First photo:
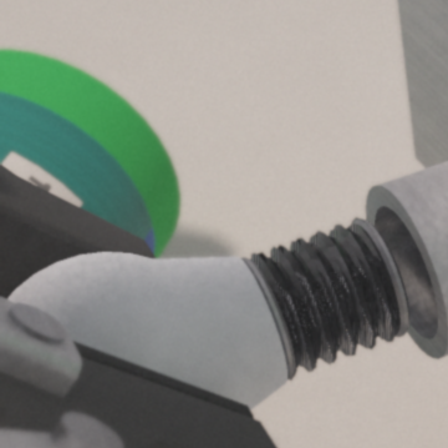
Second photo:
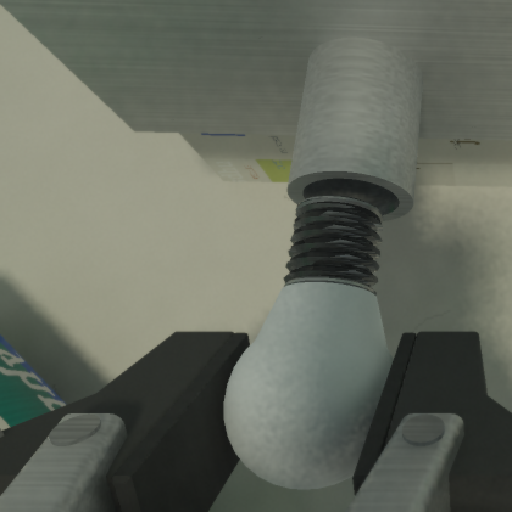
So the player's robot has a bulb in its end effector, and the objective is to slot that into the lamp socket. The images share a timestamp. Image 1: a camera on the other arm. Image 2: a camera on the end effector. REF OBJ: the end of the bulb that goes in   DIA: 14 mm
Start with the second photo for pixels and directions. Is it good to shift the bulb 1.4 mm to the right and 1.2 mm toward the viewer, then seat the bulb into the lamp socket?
Yes. It's already straight, so go ahead.

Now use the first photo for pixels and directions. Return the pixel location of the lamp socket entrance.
[405, 273]

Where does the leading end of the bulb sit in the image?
[383, 276]

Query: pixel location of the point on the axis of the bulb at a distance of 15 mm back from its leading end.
[250, 324]

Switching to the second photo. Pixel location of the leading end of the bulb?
[340, 211]

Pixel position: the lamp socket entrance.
[351, 199]

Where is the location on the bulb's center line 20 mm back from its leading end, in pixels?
[324, 334]

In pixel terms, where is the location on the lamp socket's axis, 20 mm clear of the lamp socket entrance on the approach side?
[337, 321]

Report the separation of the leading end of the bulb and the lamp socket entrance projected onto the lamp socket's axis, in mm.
1.9

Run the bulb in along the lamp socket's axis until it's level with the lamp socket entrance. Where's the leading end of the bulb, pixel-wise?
[342, 201]

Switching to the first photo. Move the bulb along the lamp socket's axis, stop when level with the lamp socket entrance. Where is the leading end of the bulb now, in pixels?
[399, 271]
